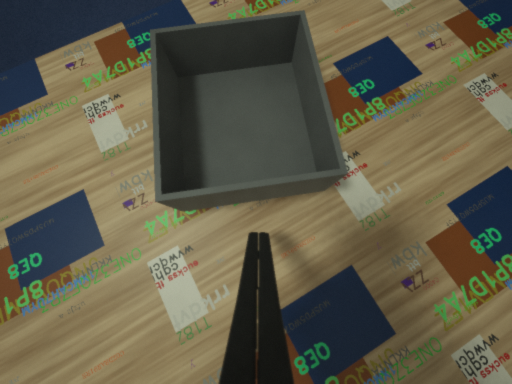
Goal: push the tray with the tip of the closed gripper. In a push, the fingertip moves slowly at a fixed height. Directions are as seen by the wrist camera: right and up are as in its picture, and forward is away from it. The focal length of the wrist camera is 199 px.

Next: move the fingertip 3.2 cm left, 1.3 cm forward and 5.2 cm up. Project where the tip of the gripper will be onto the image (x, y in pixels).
[212, 157]

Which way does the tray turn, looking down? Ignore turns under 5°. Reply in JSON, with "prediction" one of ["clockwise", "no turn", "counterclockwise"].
{"prediction": "clockwise"}

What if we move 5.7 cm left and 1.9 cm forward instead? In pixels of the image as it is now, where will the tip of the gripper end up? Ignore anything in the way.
[179, 230]

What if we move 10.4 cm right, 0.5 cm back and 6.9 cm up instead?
[430, 124]

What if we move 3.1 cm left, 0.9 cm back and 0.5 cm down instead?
[206, 248]

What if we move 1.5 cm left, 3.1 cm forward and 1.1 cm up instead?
[239, 213]

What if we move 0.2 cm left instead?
[256, 235]

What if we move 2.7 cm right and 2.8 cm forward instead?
[292, 227]
